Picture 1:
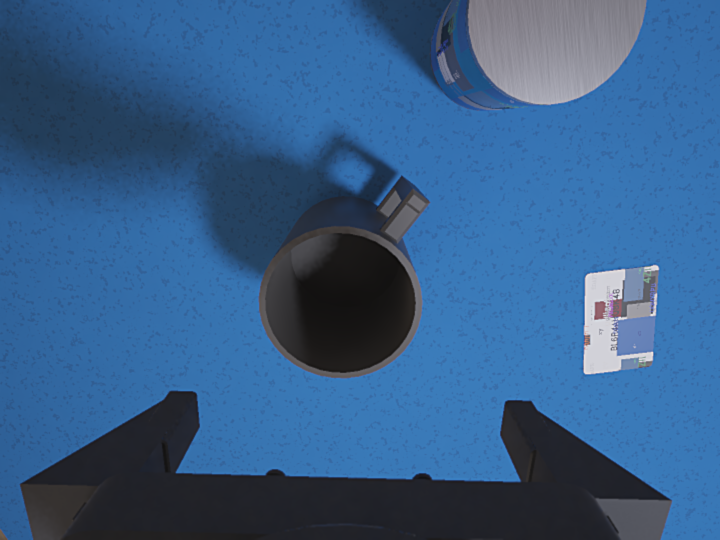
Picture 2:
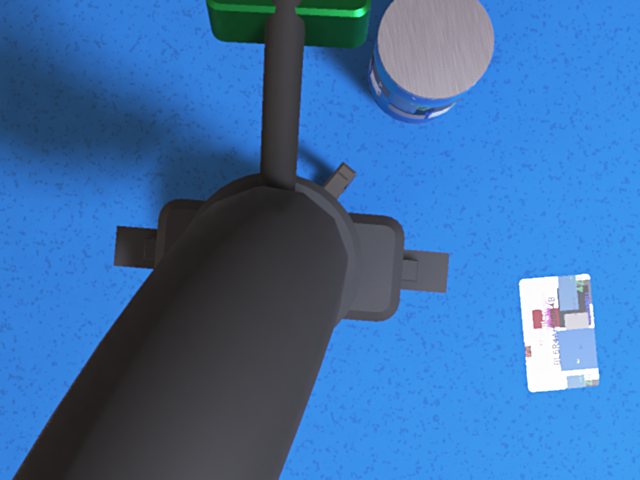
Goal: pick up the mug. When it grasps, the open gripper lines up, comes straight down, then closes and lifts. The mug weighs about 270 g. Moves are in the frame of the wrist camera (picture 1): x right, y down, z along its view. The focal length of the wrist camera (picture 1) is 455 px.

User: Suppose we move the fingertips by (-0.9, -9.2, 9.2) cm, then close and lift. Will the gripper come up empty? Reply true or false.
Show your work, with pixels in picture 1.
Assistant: Open fingertips: (242, 191) and (433, 197)
Their height above the table: 7.2 cm
Way in: clear.
The fingers overlap it by 1.6 cm from their tips.
Width at the pads: 1.4 cm
Once gripped, the pads press on it head-on.
Weight: about 270 g
Center of mass: (349, 265), 6.0 cm horizontally from the middle of where it's gripped
The pads can hold that.
Answer: false

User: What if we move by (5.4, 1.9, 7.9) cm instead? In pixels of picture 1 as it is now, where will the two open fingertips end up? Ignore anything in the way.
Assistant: (356, 398) and (558, 404)

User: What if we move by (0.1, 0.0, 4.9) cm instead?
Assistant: (239, 377) and (471, 383)

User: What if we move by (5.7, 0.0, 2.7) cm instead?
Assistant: (363, 389) and (620, 396)

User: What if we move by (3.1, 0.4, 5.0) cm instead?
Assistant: (306, 385) and (536, 391)

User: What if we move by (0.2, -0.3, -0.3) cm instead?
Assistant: (201, 403) and (509, 412)

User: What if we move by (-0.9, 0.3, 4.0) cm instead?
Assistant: (211, 388) and (453, 395)
